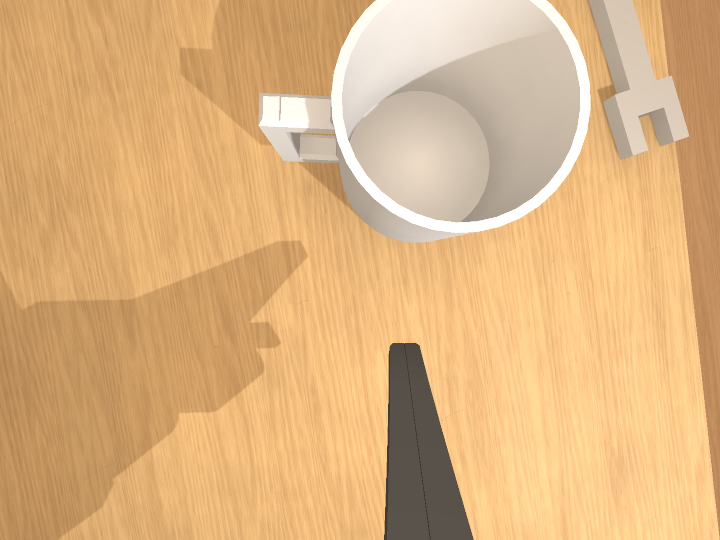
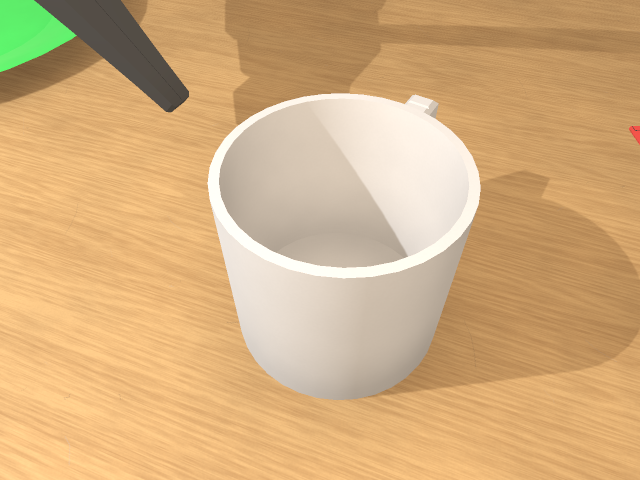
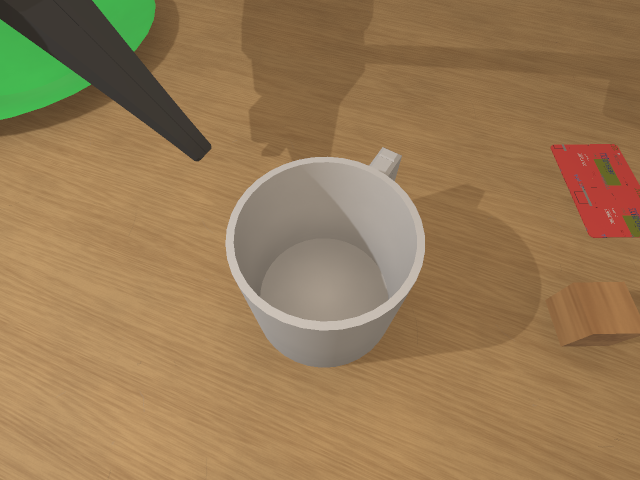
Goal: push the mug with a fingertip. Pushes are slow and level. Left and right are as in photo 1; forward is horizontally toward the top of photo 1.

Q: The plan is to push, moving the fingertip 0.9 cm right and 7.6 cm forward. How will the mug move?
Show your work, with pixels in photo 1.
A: The push goes from (403, 346) to (429, 145).
In photo 1, it goes mostly up.
The center of mass is at (417, 146). Projected to the push's height, it's at (434, 117).
The push's line passes through the center of mass.
Pushing up, through the center of mass, slides it with almost no turn.
Answer: It slides along with almost no turn.

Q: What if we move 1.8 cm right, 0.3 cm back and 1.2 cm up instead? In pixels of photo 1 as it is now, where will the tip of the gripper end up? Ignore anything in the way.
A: (460, 362)

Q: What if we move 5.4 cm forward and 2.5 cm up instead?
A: (416, 191)

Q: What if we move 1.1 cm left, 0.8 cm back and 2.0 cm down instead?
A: (370, 351)

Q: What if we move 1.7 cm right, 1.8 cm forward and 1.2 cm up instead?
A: (458, 302)

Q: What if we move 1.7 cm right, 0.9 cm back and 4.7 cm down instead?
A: (423, 339)

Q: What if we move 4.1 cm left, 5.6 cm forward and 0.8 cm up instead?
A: (289, 194)

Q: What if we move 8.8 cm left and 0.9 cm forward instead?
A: (168, 324)
